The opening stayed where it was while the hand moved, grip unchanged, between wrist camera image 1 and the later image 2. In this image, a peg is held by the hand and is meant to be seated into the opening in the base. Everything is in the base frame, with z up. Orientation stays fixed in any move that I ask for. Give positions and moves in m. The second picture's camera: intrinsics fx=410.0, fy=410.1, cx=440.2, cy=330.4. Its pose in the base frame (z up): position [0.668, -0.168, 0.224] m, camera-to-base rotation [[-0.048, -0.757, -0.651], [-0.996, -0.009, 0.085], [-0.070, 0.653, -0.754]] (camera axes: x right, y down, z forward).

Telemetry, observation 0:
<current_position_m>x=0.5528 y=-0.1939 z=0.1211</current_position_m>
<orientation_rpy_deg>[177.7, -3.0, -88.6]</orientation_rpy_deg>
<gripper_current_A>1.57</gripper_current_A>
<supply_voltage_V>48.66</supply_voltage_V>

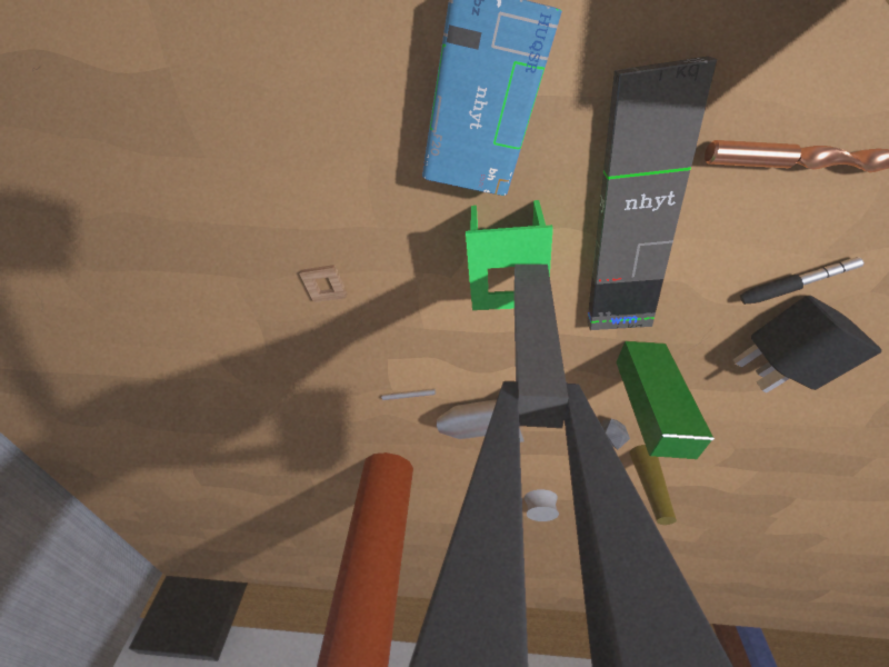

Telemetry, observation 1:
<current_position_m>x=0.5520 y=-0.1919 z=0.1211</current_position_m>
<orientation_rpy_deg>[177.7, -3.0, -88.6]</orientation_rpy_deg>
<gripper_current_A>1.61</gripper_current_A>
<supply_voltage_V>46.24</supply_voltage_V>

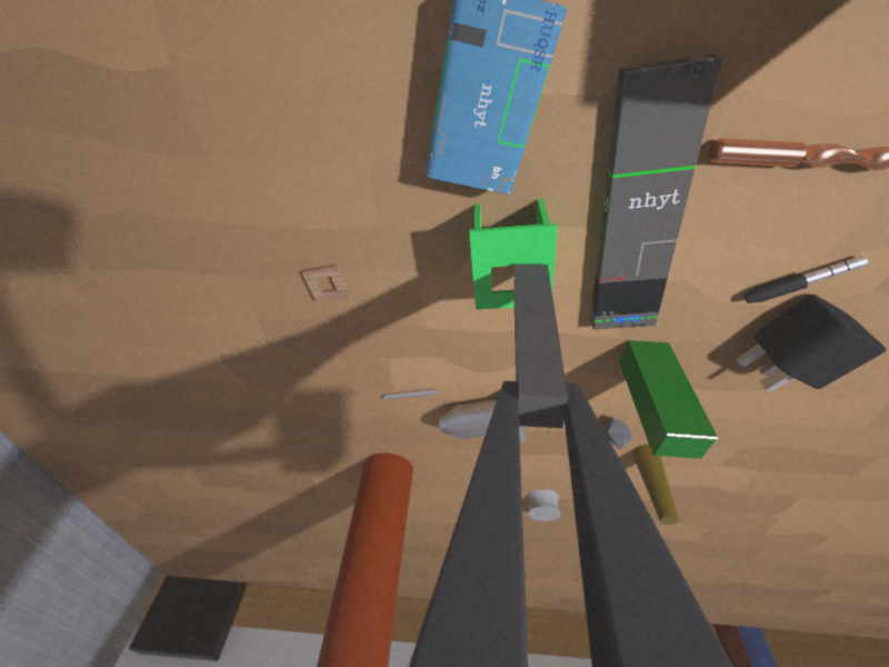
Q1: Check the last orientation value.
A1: [177.7, -3.0, -88.6]
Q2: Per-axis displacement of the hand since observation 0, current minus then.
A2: x=-0.0008 y=0.0020 z=0.0000
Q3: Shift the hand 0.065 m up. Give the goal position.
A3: x=0.5520 y=-0.1919 z=0.1861
